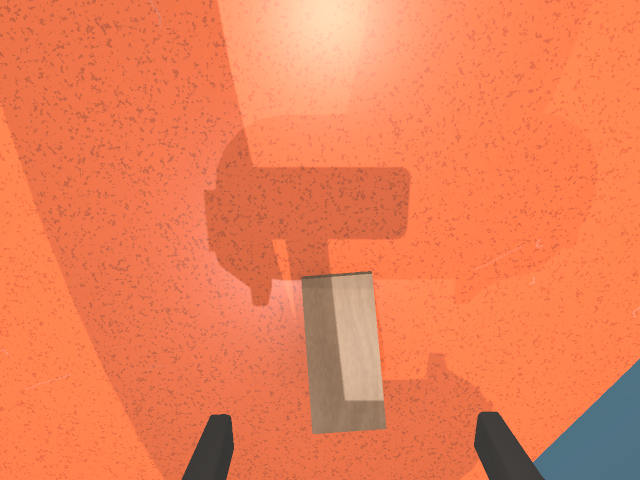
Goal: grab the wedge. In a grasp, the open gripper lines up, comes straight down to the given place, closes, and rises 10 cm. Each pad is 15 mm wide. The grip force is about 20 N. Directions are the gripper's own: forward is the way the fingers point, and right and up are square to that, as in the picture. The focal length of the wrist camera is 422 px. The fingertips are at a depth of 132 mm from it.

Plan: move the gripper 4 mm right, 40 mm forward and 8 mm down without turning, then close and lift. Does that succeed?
No.
